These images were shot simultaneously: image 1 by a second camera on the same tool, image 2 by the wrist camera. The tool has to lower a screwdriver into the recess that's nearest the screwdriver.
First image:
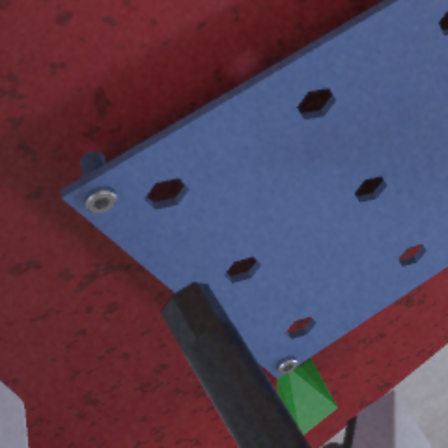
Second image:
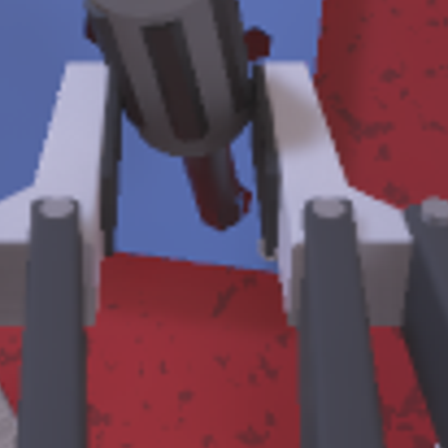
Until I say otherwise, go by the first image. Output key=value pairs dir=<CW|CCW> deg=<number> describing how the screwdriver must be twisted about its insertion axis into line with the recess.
dir=CW deg=8

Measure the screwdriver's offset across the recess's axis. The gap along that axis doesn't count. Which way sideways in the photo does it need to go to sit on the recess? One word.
right

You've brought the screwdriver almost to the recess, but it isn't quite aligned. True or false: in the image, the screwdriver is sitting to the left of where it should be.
True

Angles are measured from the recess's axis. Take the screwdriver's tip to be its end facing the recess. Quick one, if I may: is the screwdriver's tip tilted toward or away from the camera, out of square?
Toward

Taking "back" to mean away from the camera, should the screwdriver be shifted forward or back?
back

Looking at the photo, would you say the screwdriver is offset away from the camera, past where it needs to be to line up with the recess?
No

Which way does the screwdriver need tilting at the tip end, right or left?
Right

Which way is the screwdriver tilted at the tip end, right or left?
Left

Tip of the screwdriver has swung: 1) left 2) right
1
